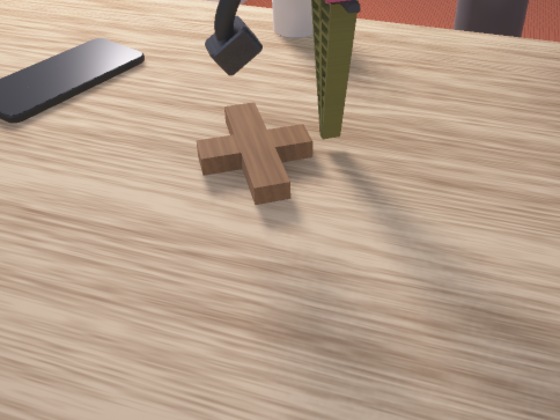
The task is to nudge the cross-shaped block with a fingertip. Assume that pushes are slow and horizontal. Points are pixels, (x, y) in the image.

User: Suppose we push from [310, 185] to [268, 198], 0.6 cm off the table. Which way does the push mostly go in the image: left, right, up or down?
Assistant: left

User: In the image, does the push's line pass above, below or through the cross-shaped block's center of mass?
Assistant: Below it

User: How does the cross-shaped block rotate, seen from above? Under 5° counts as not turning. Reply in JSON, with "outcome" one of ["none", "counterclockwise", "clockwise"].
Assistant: {"outcome": "clockwise"}
